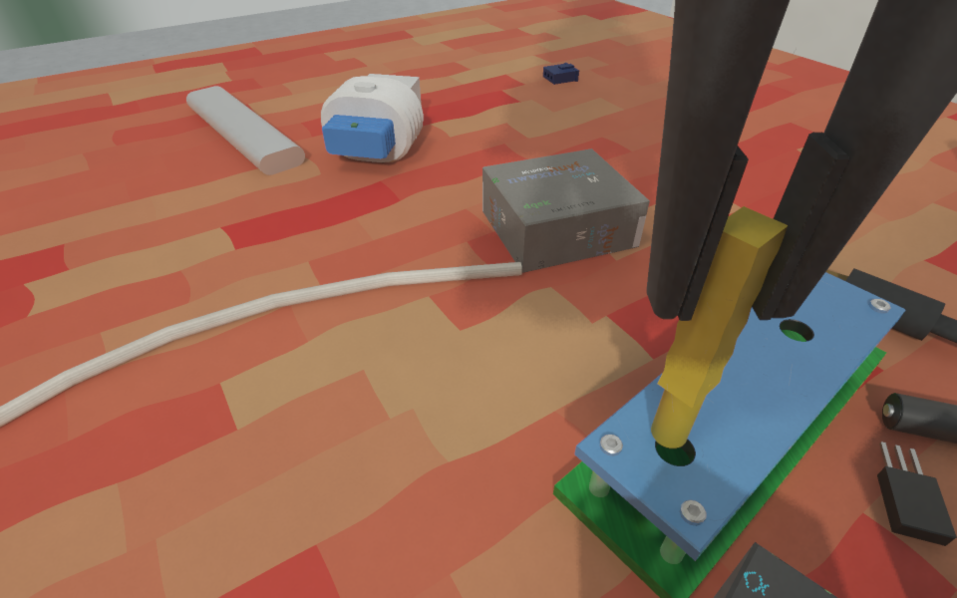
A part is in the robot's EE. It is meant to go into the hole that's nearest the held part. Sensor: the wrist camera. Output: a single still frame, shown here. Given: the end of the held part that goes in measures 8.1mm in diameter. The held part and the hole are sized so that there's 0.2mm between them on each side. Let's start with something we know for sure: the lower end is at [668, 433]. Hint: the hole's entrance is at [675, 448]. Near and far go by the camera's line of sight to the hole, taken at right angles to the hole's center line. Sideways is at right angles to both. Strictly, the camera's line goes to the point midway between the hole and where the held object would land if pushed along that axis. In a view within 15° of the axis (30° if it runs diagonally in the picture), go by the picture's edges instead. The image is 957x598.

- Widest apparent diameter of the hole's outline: 41 px
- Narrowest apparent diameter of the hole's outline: 29 px
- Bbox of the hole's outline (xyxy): [655, 433, 694, 465]
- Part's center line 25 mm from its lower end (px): [696, 361]
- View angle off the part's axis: 38°
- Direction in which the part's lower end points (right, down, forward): [0.00, 0.75, 0.67]
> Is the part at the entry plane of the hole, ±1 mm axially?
Yes
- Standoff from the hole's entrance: 0.4 mm
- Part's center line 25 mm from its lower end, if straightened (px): [696, 361]
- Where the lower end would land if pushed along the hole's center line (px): [668, 434]
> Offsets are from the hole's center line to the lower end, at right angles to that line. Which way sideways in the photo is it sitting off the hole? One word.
left
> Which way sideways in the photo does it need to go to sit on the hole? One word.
right
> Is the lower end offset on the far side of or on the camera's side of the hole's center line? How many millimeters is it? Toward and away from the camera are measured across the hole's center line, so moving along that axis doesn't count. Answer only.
2.9 mm to the far side
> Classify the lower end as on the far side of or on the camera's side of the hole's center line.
Far side
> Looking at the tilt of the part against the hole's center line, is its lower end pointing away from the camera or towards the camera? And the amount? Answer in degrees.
0°
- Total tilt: 0°
